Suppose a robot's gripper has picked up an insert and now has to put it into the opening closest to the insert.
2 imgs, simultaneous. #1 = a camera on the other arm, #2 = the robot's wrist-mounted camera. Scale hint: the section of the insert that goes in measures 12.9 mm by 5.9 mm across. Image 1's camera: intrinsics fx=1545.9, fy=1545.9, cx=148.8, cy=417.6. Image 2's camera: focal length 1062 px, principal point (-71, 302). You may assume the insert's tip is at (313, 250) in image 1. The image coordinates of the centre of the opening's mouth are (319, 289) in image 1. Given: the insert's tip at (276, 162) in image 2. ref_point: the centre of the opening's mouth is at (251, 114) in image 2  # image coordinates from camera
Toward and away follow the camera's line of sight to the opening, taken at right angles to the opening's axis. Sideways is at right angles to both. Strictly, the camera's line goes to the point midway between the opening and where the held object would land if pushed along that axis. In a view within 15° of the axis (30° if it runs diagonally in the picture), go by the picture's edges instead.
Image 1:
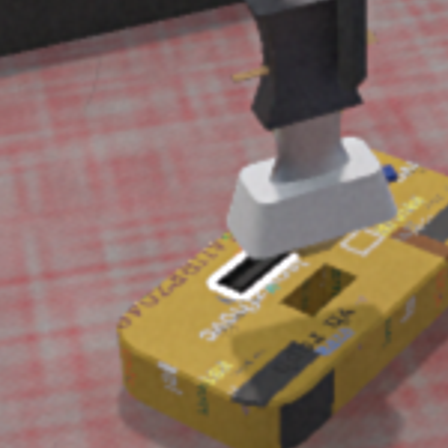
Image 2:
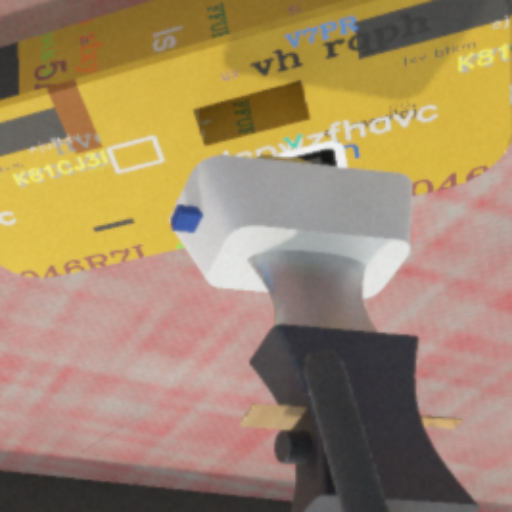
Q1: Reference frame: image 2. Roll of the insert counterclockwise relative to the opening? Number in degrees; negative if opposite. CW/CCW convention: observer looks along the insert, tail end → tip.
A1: -32
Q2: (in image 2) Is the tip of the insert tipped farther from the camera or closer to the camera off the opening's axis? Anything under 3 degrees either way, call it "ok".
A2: ok
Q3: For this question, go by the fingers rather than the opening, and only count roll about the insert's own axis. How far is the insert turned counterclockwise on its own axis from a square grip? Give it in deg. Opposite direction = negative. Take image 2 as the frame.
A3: -30
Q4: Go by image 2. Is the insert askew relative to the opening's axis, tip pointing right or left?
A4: left
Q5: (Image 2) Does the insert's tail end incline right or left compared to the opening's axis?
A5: right
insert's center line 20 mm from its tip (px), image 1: (309, 158)
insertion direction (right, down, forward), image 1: [0.08, 0.74, 0.67]
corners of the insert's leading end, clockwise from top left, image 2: (261, 154), (298, 158), (291, 170), (254, 167)
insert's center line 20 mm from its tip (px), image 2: (311, 278)
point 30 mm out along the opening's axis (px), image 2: (285, 284)
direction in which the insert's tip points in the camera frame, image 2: [-0.01, -0.79, 0.62]
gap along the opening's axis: 10.0 mm
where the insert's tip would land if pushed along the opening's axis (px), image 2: (265, 110)
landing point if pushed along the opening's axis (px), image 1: (313, 294)
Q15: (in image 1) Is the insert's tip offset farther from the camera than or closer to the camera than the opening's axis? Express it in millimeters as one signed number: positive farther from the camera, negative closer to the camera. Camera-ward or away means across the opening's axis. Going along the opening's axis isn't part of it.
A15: -1.5
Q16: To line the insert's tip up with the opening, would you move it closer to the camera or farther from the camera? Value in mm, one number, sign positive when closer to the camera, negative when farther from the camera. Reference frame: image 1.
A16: -1.5
